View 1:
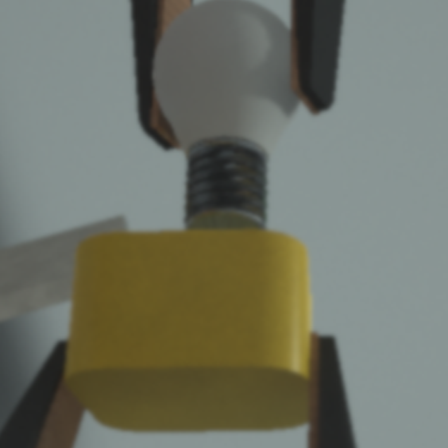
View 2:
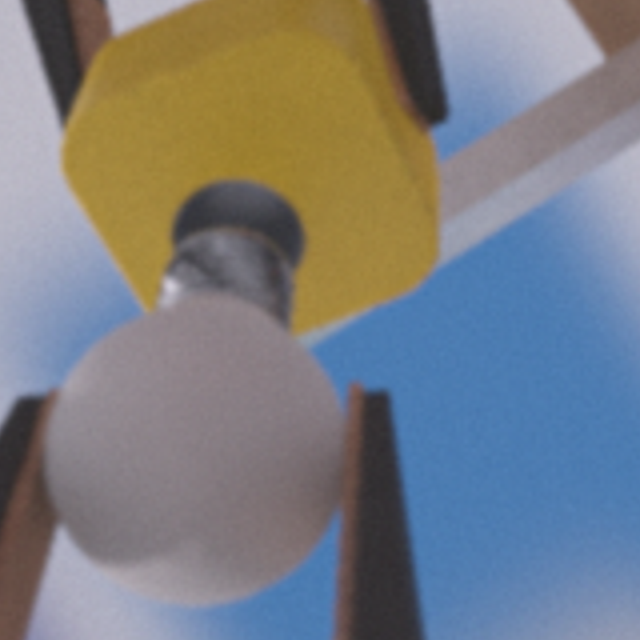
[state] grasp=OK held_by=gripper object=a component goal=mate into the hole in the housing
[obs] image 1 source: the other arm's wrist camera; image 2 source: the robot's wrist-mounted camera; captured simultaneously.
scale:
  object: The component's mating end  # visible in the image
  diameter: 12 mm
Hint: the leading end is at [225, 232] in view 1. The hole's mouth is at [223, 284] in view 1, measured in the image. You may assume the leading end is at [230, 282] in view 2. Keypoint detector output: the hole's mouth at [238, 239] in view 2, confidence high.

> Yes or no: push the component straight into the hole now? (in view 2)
Yes. It's lined up and straight, so slide it straight in.
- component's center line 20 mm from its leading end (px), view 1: [228, 110]
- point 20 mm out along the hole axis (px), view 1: [227, 157]
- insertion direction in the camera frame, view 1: [0.02, 0.93, -0.36]
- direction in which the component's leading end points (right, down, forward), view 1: [0.02, 0.93, -0.36]
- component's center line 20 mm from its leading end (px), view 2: [207, 409]
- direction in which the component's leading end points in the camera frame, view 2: [-0.01, -0.53, 0.85]
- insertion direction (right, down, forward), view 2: [-0.01, -0.53, 0.85]
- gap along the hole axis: 8 mm
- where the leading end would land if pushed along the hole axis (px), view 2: [238, 239]
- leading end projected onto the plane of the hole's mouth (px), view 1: [223, 284]
